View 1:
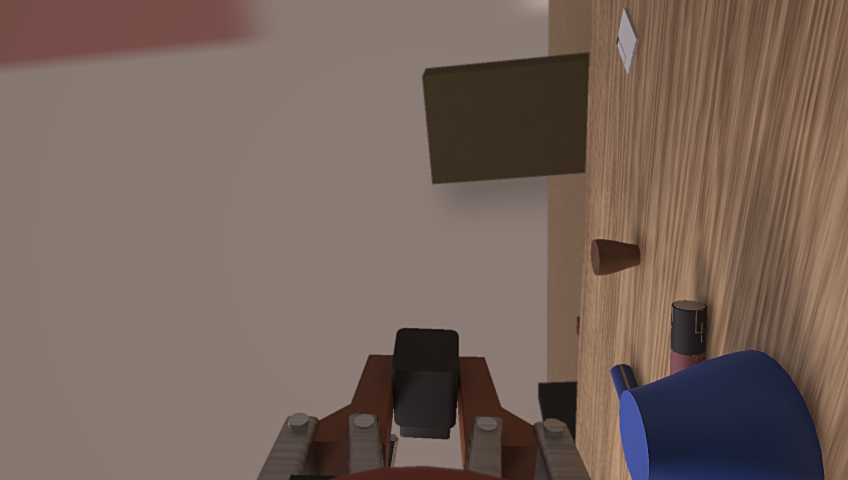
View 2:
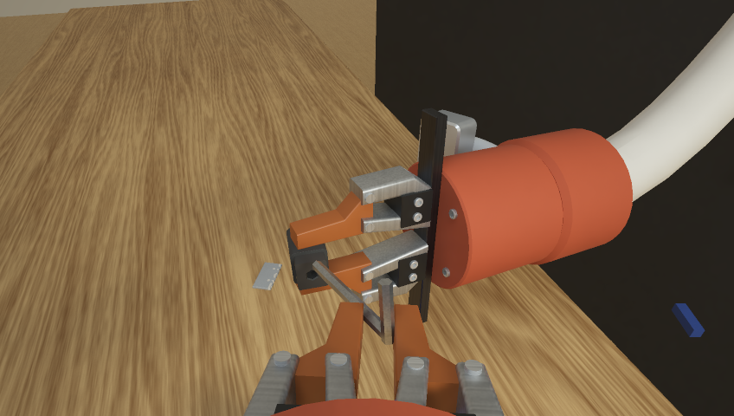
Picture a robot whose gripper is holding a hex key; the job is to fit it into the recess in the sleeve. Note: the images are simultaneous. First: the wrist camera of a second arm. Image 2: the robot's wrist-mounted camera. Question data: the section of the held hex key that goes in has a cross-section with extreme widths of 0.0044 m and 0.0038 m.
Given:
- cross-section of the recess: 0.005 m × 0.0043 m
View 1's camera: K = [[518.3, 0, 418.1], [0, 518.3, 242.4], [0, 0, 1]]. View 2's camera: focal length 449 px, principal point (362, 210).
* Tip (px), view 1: (391, 437)
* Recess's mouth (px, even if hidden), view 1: (426, 419)
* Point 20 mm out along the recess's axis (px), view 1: (425, 462)
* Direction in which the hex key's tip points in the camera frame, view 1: [0.16, -0.95, -0.25]
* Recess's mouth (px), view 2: (312, 275)
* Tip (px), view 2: (316, 264)
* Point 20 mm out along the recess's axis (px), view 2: (318, 305)
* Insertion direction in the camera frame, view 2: [-0.23, -0.49, 0.84]
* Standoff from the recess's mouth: 7 mm
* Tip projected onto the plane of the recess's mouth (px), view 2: (314, 255)
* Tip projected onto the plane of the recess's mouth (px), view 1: (390, 422)

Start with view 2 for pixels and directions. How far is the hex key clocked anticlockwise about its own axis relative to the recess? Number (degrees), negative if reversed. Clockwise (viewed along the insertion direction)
-1

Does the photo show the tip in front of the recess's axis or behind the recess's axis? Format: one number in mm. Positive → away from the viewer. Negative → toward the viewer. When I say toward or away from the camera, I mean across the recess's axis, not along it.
-10

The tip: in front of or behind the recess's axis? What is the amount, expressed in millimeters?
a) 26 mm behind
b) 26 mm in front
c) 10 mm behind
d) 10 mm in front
d

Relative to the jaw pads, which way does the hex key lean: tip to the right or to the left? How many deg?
Left, 32 deg

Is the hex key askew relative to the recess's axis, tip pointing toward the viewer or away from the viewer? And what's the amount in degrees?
Away, 7 deg

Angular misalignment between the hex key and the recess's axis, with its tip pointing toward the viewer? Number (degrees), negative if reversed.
-7

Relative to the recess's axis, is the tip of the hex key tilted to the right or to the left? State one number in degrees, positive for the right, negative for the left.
-17

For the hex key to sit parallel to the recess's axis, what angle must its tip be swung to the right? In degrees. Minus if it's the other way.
17

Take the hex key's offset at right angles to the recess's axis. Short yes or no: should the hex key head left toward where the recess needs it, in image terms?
Yes
